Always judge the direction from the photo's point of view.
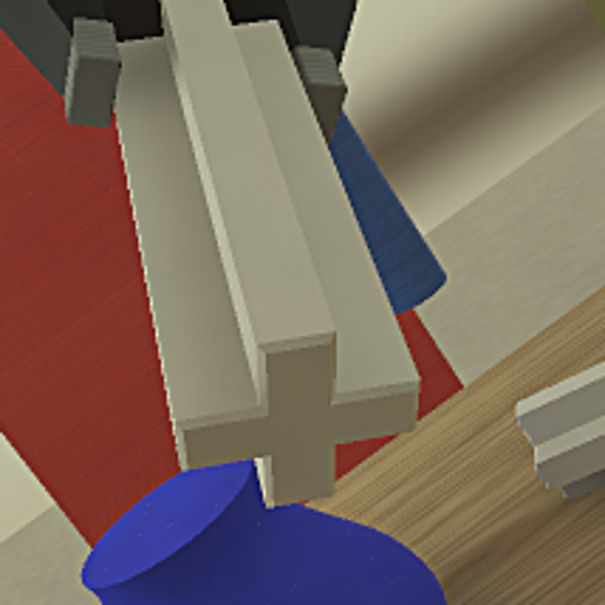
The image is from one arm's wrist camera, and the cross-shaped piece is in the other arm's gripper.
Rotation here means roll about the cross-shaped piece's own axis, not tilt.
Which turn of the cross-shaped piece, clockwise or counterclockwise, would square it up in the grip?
clockwise
